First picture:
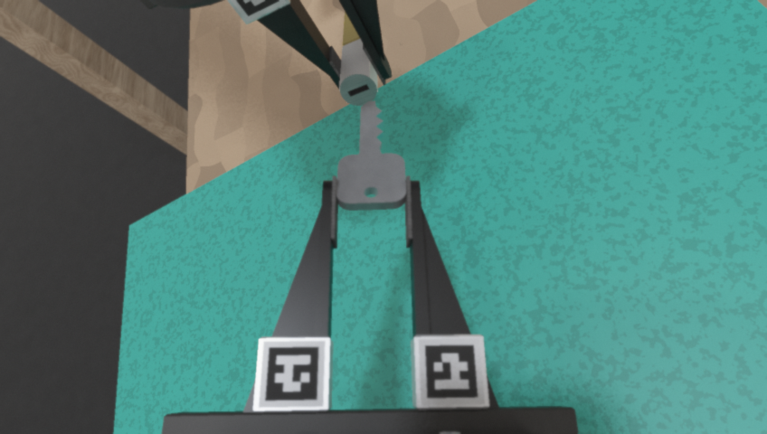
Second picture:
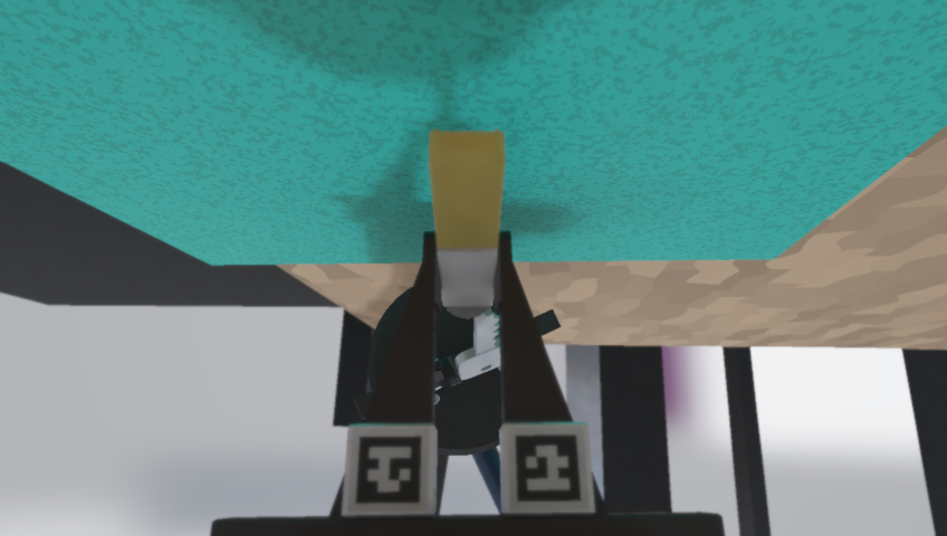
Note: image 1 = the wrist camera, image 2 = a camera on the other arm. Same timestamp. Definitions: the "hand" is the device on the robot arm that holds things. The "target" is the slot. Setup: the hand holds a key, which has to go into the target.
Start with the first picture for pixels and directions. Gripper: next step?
Twist the key 22° anticlockwise, as seen from its tail end. Shift the key 4.8 mm to the left and 2.7 mm away from the viewer. Then guide it straight in.
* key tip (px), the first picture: (372,103)
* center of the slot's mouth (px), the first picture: (358,90)
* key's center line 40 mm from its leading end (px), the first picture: (371,189)
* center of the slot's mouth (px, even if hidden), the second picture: (467,293)
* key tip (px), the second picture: (488,312)
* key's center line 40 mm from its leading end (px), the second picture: (484,361)
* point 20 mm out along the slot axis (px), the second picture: (467,323)
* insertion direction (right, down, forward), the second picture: [0.01, -0.46, -0.89]
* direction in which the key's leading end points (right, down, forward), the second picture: [0.01, -0.48, -0.88]
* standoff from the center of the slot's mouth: 11.1 mm
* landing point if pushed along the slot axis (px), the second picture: (489,294)
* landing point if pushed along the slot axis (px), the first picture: (372,84)
